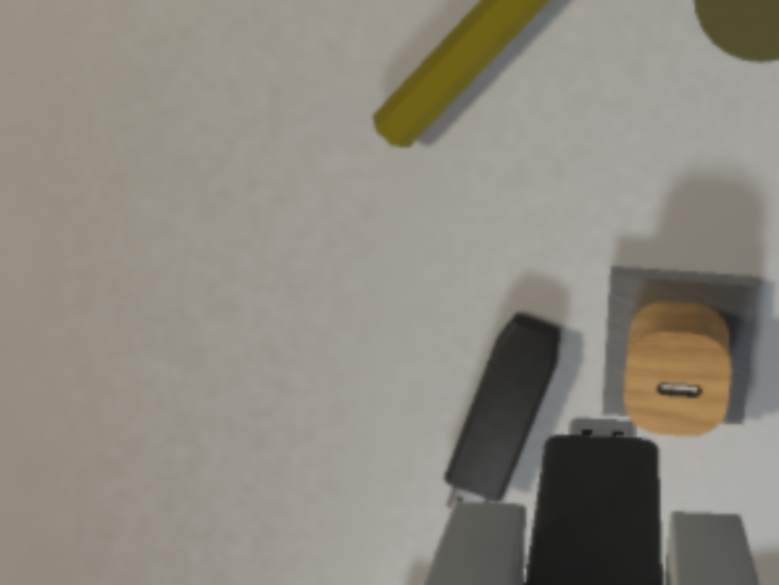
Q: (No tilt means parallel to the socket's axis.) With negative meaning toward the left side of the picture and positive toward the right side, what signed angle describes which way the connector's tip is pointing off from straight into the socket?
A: -3°
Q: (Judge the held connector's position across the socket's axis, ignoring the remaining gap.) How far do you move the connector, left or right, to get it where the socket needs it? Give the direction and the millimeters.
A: 11 mm right
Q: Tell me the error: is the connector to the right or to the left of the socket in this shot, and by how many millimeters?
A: To the left, 11 millimeters
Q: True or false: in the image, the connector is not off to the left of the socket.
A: False
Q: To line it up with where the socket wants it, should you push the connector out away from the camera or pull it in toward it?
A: Push out
